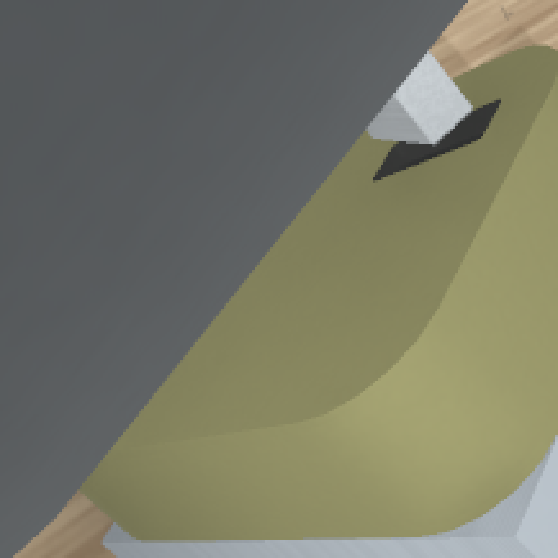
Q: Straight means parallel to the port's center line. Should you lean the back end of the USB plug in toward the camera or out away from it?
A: toward

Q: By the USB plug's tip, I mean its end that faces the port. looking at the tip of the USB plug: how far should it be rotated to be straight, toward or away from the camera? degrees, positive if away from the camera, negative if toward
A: +2°

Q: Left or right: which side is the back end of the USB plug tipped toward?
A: Right

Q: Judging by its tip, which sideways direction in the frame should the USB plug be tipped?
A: Right

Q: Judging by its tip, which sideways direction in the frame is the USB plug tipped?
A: Left
